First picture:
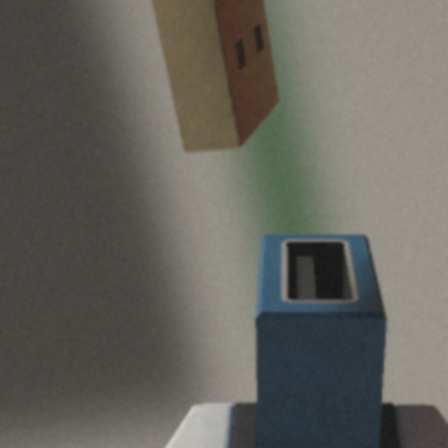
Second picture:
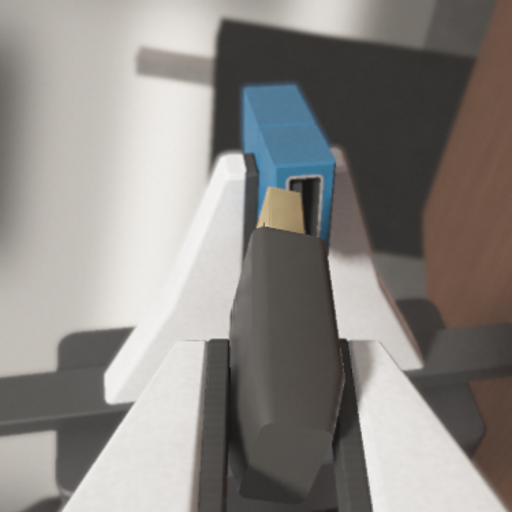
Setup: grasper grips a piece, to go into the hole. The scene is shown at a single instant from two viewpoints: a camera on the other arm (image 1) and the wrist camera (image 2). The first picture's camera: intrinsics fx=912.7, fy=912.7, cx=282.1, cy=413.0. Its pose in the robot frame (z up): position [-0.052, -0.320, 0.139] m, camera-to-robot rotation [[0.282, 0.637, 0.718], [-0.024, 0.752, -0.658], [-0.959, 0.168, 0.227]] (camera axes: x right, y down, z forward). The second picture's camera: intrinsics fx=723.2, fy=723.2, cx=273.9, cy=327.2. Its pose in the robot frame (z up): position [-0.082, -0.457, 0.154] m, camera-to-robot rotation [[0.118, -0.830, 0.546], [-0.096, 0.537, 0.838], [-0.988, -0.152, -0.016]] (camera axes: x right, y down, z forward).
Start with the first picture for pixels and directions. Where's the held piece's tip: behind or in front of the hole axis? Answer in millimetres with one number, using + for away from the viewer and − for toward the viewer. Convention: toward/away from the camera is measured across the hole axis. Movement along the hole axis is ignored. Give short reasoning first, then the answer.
The first picture: tip at (234, 127), hole at (317, 269)
The second picture: tip at (273, 226), hole at (303, 214)
Let g be the gap along the axis, d the offset away from the first picture's camera, and s the offset to the right in the first picture
s ≈ -6.3 mm
In the first picture it looks 10.6 mm out along the axis: 0.93 g + 0.37 d + 0.02 s = 10.6
In the second picture it looks 0.0 mm out along the axis: 0.55 g - 0.78 d + 0.3 s = 0.0
Solving: g = 9.8 mm, d = 4.5 mm
=> 4.5
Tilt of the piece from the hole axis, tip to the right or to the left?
right
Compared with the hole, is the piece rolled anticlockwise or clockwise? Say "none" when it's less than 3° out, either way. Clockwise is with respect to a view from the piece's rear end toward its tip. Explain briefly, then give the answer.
Across its tip, its midline runs from (207, 130) to (263, 124)
Matched to the hole, that would run from (205, 132) to (264, 123)
So it's rolled about 13° clockwise
=> clockwise
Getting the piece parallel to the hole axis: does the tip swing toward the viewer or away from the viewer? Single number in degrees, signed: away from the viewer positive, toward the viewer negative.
-1
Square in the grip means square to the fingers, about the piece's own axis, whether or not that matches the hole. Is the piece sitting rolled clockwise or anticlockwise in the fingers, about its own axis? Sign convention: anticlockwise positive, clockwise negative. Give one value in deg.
-13
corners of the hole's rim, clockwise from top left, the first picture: (286, 241), (343, 241), (353, 301), (287, 301)
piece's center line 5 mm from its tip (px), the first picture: (222, 59)
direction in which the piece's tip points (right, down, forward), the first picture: [0.15, 0.84, 0.52]
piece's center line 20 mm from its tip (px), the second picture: (278, 322)
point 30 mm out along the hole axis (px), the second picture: (355, 342)
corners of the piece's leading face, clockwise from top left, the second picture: (268, 185), (301, 192), (279, 264), (247, 258)
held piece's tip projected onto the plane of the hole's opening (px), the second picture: (261, 191)
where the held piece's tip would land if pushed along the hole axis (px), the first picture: (238, 249)
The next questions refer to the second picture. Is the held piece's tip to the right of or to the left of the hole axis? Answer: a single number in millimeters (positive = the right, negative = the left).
-4.5
